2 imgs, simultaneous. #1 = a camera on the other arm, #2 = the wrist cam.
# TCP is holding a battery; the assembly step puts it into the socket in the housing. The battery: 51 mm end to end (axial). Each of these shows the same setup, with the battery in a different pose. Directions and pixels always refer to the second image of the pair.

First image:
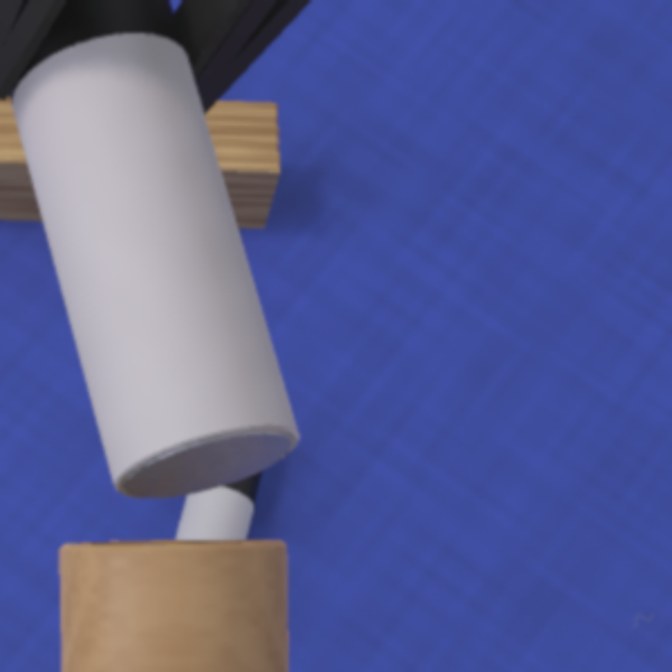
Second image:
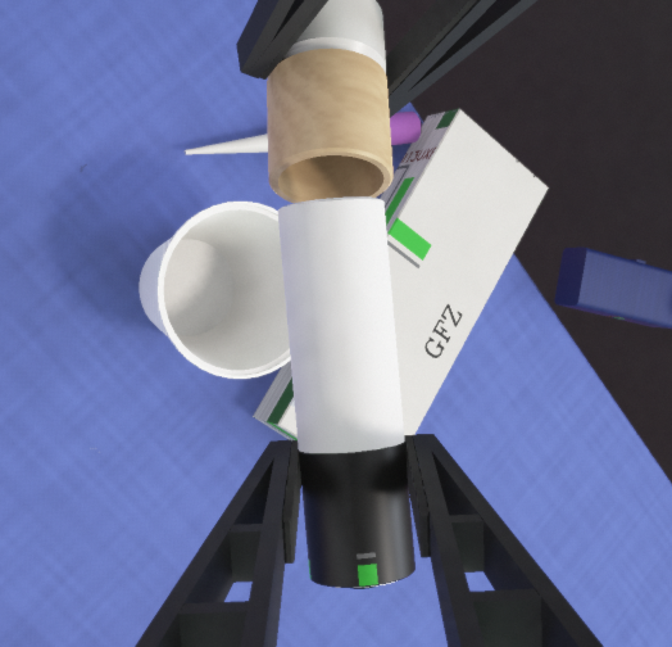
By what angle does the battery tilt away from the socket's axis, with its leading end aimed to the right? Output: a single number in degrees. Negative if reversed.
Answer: -2.5
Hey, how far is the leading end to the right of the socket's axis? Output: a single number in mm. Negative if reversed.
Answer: 0
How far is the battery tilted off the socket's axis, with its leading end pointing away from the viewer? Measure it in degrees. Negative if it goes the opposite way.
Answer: -20.4
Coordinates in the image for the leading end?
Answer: (330, 203)
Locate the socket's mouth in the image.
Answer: (331, 181)
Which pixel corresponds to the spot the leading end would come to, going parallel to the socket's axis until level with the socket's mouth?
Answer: (328, 166)

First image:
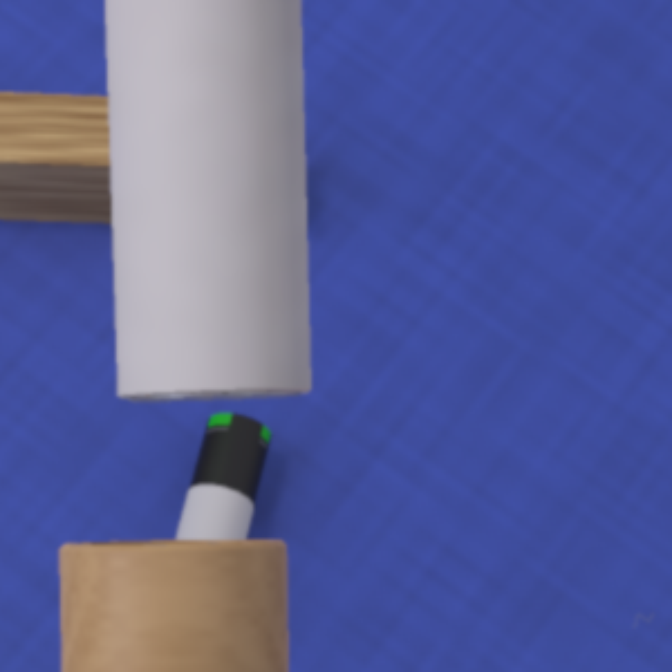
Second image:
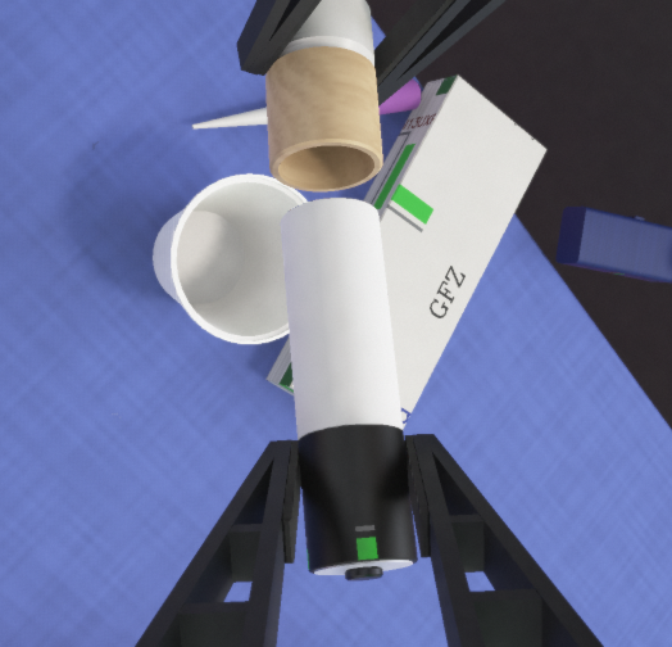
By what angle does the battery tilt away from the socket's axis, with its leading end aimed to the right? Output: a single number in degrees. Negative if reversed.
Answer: -1.7
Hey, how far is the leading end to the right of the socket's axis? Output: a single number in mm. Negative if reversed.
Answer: 0
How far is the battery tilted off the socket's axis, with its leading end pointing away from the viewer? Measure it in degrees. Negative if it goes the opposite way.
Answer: 1.0
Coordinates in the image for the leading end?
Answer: (329, 217)
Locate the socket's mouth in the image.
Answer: (326, 168)
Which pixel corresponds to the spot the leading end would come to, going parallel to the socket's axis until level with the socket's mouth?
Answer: (324, 151)

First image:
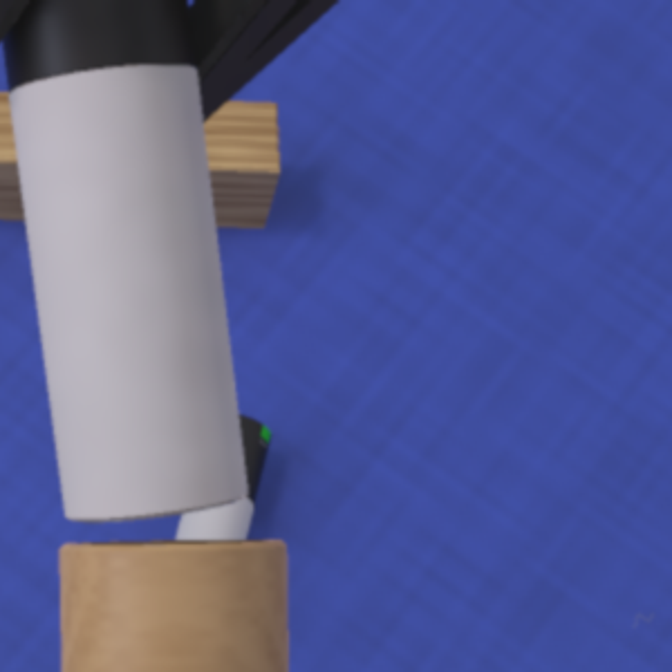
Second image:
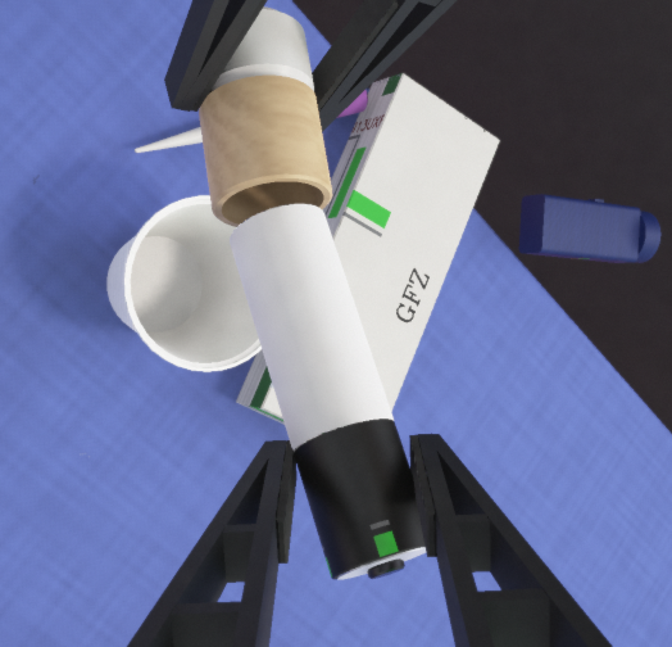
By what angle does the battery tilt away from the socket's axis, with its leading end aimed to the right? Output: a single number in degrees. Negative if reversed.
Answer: -8.2
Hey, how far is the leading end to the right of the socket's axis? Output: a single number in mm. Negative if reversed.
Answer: 0
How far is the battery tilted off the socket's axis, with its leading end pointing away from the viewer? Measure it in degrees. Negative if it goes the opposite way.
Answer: 1.0
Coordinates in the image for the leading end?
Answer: (276, 226)
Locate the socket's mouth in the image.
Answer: (272, 204)
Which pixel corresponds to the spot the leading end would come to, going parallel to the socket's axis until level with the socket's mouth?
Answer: (274, 210)

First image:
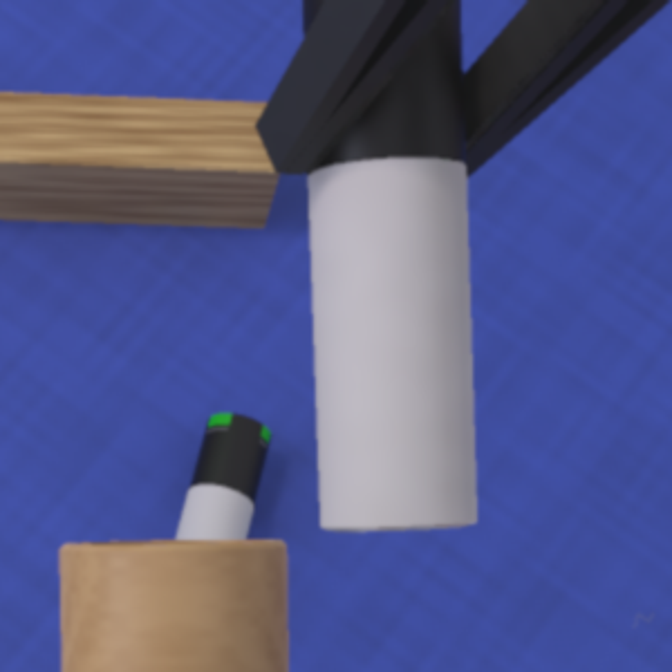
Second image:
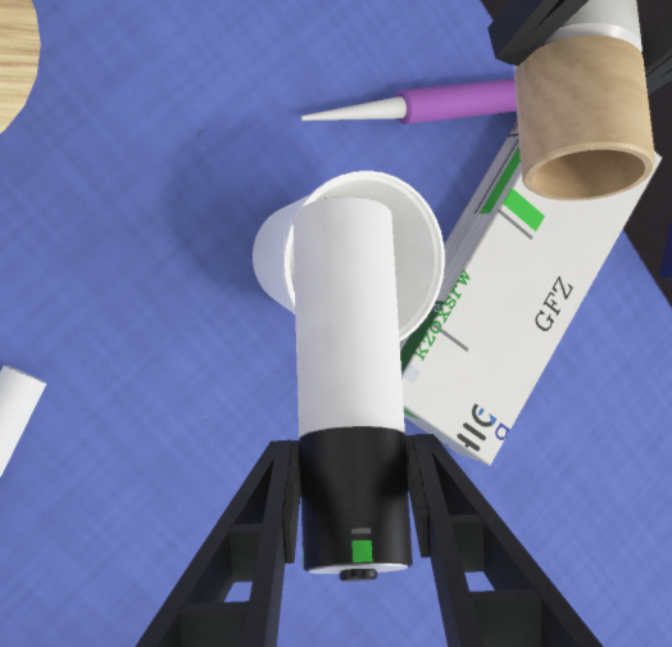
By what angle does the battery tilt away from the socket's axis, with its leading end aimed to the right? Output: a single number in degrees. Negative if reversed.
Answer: -1.6
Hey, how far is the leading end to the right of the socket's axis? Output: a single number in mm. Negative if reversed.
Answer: -34
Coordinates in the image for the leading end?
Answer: (341, 215)
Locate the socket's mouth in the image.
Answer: (587, 175)
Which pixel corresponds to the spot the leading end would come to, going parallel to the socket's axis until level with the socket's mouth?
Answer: (341, 213)
